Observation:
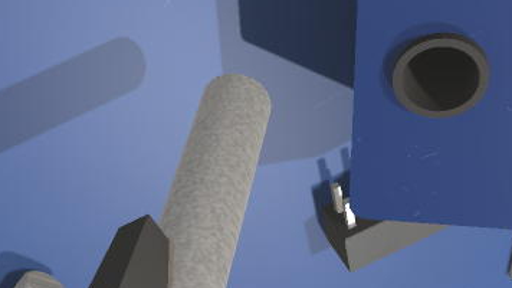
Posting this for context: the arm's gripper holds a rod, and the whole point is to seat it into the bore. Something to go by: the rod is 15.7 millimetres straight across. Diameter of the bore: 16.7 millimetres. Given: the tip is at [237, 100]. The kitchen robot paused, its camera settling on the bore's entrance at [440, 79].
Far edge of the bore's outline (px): [431, 110]
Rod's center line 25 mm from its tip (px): [215, 173]
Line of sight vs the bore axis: 34°
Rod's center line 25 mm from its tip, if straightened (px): [215, 173]
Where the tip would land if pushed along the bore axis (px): [242, 82]
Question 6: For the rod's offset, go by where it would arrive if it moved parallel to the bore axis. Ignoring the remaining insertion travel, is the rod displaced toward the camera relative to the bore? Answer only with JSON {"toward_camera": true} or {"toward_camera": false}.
{"toward_camera": false}
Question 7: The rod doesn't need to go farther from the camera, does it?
No, it doesn't.
